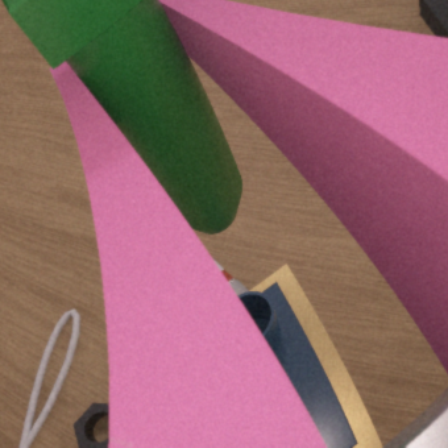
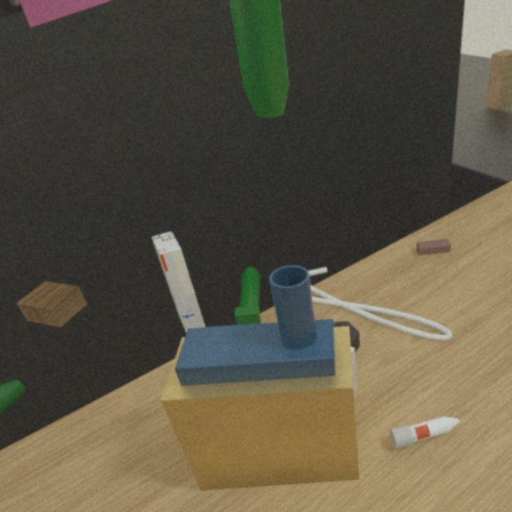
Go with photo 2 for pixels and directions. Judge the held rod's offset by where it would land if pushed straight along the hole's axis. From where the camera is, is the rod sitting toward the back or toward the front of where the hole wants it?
front
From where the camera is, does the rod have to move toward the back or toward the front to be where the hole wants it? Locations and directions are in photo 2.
back
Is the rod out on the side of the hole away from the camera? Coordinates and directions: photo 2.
No
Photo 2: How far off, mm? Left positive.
-2.6 mm
